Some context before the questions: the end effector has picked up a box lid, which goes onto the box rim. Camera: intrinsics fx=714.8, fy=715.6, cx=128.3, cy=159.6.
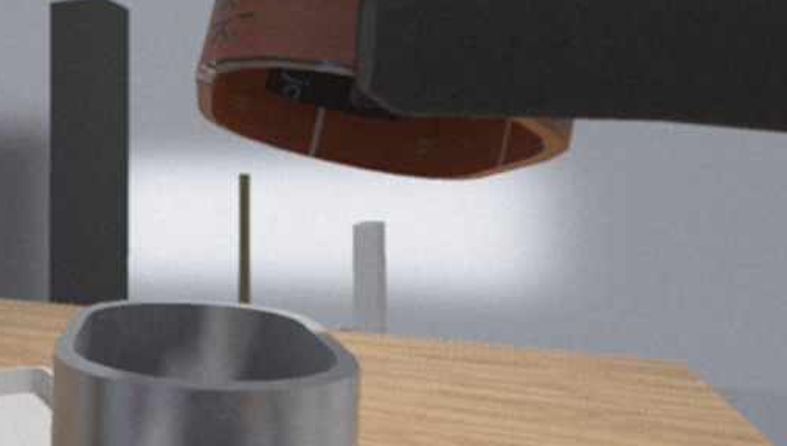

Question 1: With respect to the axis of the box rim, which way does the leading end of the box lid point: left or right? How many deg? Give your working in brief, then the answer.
Leading end at [349, 132]
10 mm back along its center line: [371, 42]
If it were straight, that would be at [351, 37]
The difference has a component of 21.1 px right
At about 9.9 px/mm, that's 21.1 / 9.9 = 2.1 mm
Its tail end leans asin(2.1 / 10) = 12° that way, so its leading end points left
Answer: left, 12°
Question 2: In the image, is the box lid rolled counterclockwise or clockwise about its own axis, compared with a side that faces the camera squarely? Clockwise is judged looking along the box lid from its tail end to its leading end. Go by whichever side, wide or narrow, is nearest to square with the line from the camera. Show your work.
Across its leading end, its midline runs from [195, 95] to [512, 172]
Square to the camera, that would run from [197, 100] to [521, 168]
So it's rolled about 8° counterclockwise
Answer: counterclockwise
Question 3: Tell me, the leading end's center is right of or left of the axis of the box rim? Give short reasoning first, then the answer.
Leading end at [349, 132], box rim at [198, 332]
Gap along the axis ≈ 21.3 mm
Pushed straight on, it lands at [345, 337]
Its miss has a component of 147.4 px right
Scale that way ≈ 9.84 px/mm
Offset = 147.4 / 9.84 = 15.0 mm
Answer: right
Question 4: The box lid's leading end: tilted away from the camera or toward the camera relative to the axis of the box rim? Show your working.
If it were straight, the box lid would be seen about 94° from end-on
It's seen about 101° from end-on
Its tail end leans 101 - 94 = 7° away from the camera, so its leading end points toward the camera
Answer: toward
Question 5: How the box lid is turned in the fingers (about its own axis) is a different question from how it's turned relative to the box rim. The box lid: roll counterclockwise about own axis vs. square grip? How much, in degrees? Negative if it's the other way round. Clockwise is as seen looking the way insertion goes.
-4
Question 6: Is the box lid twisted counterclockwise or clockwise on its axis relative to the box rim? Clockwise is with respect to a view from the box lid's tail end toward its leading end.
clockwise
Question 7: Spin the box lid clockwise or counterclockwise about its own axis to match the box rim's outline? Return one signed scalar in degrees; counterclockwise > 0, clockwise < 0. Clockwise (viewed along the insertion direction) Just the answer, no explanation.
5
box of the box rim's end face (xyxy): [53, 299, 359, 390]
